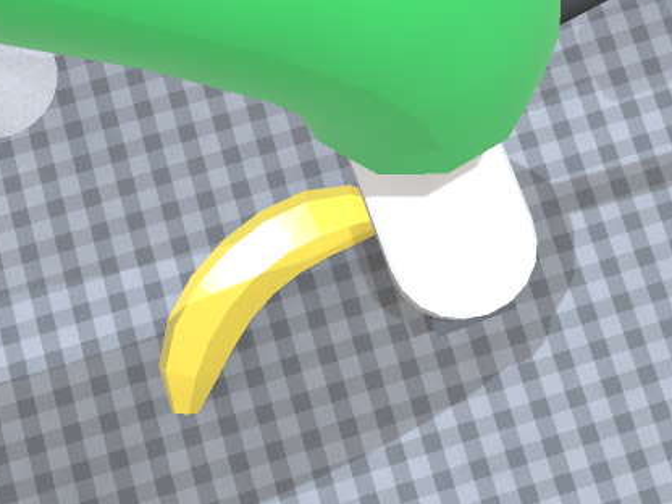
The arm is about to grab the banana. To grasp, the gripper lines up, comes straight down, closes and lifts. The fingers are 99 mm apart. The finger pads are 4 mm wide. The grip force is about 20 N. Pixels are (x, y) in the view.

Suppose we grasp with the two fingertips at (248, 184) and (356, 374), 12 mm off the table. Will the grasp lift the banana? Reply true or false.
true
